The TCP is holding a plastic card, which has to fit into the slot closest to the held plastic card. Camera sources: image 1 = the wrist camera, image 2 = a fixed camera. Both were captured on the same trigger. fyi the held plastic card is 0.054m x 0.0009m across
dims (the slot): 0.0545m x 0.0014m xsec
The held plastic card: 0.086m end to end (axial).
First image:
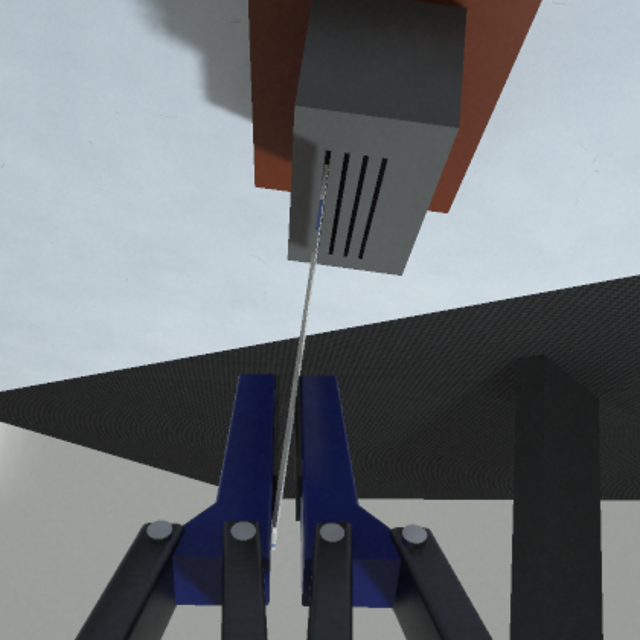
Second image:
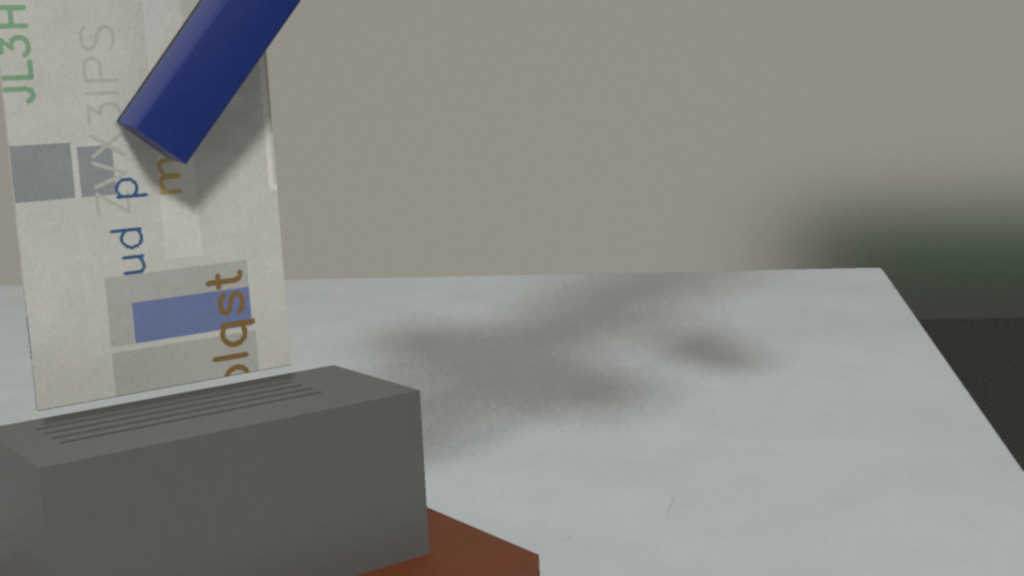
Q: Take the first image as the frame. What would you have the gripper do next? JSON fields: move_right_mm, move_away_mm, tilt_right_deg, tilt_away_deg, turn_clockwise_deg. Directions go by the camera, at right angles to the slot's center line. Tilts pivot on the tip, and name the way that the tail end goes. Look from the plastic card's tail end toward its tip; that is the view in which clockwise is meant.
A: {"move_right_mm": -0.1, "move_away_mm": 0.1, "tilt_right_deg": 0, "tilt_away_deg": 0, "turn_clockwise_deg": 0}
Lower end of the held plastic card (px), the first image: (320, 219)
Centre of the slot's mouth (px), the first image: (321, 207)
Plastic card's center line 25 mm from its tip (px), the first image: (308, 301)
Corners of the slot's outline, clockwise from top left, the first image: (325, 152), (330, 153), (318, 251), (313, 250)
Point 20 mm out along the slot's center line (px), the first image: (312, 272)
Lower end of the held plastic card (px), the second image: (171, 386)
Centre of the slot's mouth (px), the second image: (172, 404)
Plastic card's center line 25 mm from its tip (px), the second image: (160, 266)
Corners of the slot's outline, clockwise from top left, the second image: (41, 427), (286, 382), (289, 383), (43, 429)
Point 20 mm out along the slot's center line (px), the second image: (163, 308)
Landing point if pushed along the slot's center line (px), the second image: (172, 404)
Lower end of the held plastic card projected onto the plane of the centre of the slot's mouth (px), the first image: (321, 207)
